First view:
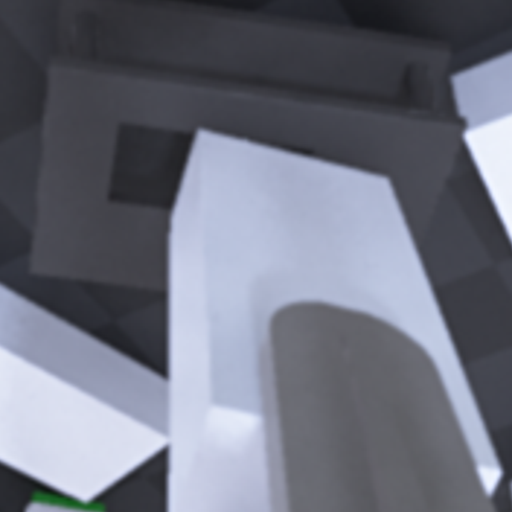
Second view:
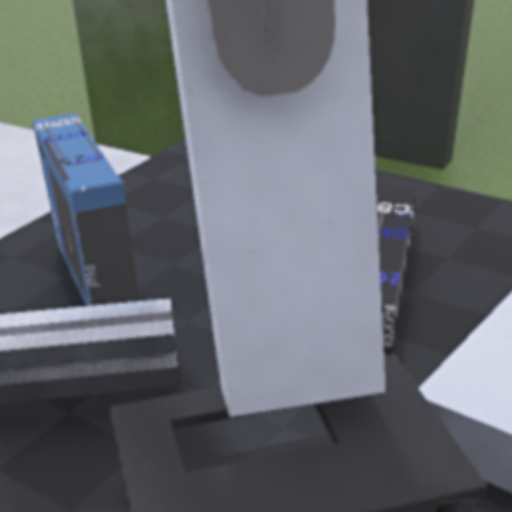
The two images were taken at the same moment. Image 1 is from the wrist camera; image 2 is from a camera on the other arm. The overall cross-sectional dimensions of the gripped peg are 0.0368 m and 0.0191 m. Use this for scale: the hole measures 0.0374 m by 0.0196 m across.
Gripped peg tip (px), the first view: (278, 199)
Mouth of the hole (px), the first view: (208, 176)
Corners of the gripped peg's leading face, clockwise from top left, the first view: (198, 129), (387, 178), (353, 266), (170, 220)
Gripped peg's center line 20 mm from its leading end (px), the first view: (286, 246)
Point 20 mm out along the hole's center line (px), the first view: (207, 246)
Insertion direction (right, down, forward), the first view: [0.03, -0.73, 0.68]
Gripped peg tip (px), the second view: (300, 389)
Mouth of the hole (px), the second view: (252, 430)
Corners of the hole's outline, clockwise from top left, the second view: (169, 420), (313, 392), (339, 441), (185, 473)
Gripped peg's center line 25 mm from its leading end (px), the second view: (290, 288)
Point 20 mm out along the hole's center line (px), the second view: (250, 364)
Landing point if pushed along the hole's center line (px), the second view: (300, 413)
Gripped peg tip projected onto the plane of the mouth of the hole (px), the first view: (277, 174)
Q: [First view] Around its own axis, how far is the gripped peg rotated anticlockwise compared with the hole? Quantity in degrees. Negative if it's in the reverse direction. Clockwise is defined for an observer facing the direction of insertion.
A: -6
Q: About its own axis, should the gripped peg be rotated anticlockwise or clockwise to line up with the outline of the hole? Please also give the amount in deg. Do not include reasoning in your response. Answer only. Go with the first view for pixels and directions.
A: Anticlockwise, 6°
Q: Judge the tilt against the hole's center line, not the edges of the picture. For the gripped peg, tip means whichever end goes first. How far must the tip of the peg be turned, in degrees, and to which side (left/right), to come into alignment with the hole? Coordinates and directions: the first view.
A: 3 degrees, right
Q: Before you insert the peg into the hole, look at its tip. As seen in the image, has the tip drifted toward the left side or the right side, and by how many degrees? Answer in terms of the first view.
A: The left side, 3 degrees
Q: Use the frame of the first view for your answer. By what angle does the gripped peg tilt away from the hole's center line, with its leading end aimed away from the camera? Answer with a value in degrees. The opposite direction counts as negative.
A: 17
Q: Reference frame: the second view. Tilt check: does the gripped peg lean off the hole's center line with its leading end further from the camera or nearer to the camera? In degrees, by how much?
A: Nearer, 16°
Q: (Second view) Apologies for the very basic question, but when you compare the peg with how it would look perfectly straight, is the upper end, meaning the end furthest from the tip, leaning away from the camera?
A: Yes
